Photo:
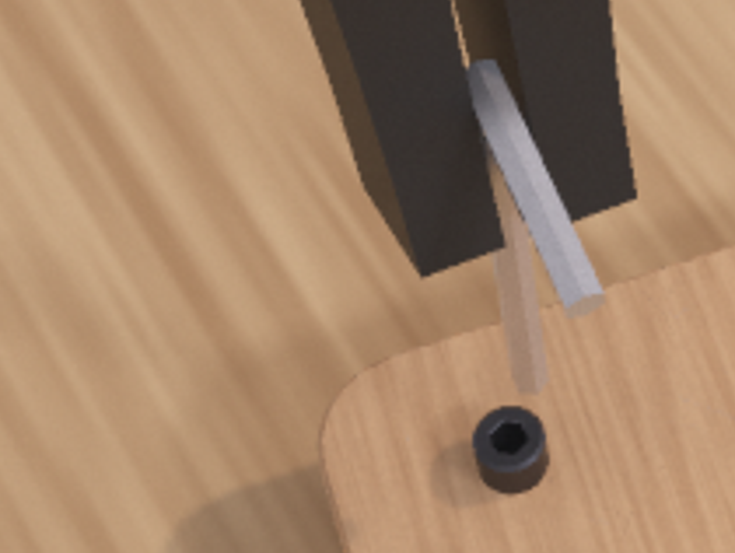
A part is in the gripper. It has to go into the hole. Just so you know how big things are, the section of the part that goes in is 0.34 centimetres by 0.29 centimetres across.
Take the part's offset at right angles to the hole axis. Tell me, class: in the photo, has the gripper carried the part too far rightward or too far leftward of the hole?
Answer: It has carried it too far rightward.
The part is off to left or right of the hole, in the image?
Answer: Right
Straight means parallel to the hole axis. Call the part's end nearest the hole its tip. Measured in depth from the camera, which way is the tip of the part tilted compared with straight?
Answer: Away from the camera
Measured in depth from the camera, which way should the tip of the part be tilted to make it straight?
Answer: Toward the camera
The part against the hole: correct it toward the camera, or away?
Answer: away
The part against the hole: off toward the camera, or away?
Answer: toward the camera
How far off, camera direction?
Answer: 2.1 mm too close to the camera.
